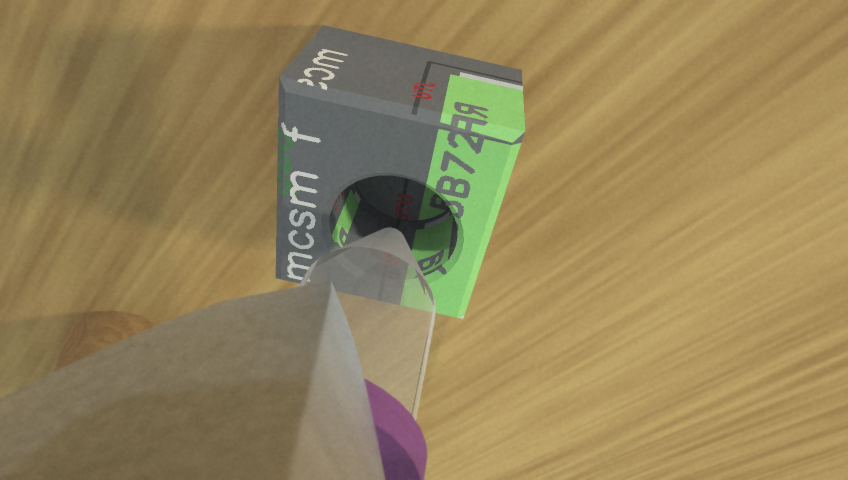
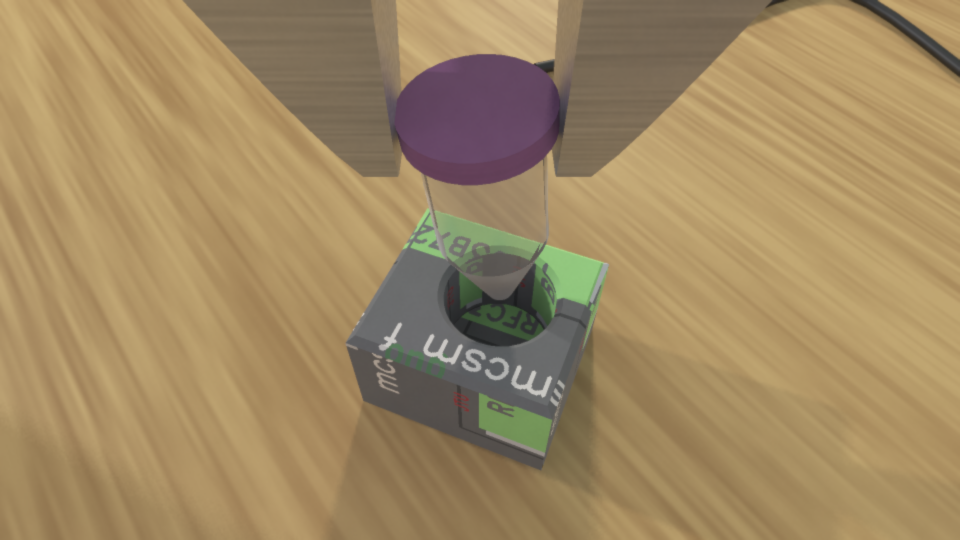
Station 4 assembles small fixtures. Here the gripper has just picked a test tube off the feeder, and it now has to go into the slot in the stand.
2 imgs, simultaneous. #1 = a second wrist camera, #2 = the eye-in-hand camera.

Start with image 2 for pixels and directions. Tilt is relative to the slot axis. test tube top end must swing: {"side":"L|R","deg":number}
{"side":"R","deg":6}
